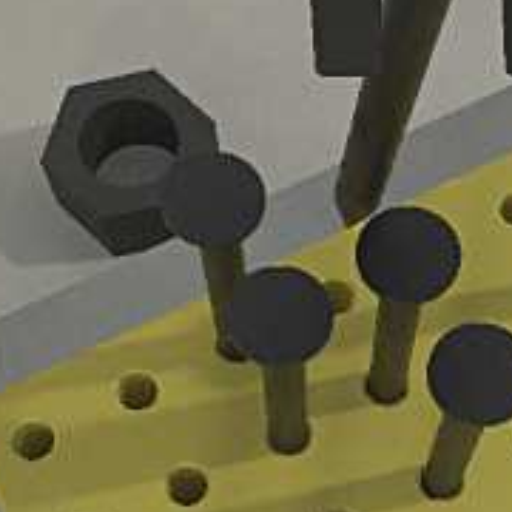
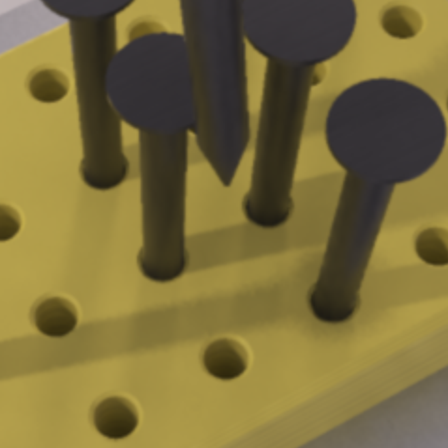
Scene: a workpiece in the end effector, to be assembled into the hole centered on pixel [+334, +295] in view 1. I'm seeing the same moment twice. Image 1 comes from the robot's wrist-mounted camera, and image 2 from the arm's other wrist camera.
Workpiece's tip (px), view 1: [348, 225]
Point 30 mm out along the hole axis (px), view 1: [337, 200]
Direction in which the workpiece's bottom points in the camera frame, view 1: [-0.14, 0.19, 0.97]
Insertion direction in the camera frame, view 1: [-0.05, 0.28, 0.96]
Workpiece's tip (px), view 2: [226, 183]
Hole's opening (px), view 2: [226, 357]
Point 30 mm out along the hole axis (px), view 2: [238, 260]
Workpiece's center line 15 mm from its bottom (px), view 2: [219, 101]
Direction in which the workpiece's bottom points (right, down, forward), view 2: [0.14, 0.45, 0.88]
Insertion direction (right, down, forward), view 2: [0.05, 0.37, 0.93]
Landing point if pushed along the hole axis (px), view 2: [214, 311]
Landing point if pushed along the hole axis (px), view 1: [342, 335]

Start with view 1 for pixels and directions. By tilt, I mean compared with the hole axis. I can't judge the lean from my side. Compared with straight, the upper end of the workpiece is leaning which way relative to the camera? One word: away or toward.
toward

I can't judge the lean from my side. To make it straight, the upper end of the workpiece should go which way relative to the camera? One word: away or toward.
away

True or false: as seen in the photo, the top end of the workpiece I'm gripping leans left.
False

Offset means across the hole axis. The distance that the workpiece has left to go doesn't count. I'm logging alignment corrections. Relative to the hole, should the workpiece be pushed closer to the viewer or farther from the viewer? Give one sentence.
It should be pushed farther from the viewer.

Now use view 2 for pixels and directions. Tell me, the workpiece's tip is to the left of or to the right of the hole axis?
Left

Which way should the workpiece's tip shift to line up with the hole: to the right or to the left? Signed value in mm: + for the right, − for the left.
2

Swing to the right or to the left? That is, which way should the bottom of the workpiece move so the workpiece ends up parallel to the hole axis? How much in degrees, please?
6° left
